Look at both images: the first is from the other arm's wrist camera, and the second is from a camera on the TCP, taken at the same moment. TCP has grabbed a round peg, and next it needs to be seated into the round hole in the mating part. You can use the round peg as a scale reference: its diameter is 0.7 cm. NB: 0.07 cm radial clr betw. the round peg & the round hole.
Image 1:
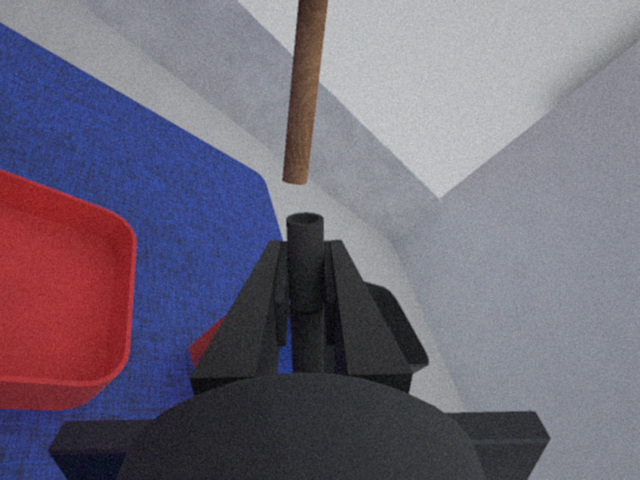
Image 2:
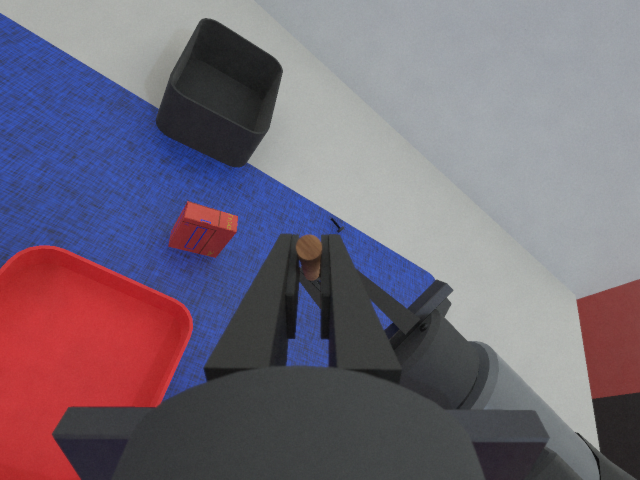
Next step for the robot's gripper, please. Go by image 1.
Swing the round peg's rear end 7.5° left, pivoting on its tip. Move the round peg 2.7 mm right. Then guide it straight in.
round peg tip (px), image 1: (294, 181)
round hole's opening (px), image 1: (304, 218)
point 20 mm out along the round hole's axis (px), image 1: (303, 148)
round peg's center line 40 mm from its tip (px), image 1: (311, 17)
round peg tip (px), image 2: (311, 273)
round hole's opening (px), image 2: (317, 269)
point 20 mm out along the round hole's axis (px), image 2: (314, 269)
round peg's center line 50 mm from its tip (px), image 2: (310, 258)
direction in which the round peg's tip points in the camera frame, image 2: [-0.01, 0.18, 0.98]
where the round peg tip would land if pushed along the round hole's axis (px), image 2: (313, 272)
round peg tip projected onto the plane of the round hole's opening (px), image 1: (295, 218)
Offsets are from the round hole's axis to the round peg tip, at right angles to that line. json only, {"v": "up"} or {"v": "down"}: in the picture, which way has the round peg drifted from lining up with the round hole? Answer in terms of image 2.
{"v": "down"}
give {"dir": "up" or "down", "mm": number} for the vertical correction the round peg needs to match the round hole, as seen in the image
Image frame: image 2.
{"dir": "up", "mm": 1.7}
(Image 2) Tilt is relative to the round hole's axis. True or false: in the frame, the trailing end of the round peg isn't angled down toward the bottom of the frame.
True
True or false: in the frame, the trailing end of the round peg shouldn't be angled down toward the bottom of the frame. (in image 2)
False
